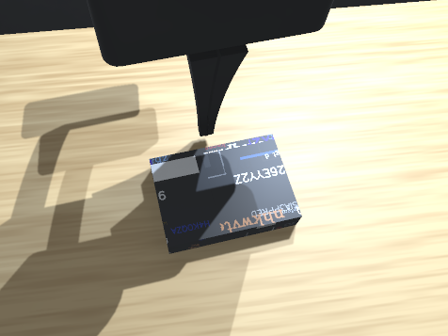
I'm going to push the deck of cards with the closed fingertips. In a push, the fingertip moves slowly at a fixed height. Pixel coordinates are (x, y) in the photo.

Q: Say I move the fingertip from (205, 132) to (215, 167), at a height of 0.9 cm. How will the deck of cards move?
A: It slides along with almost no turn.
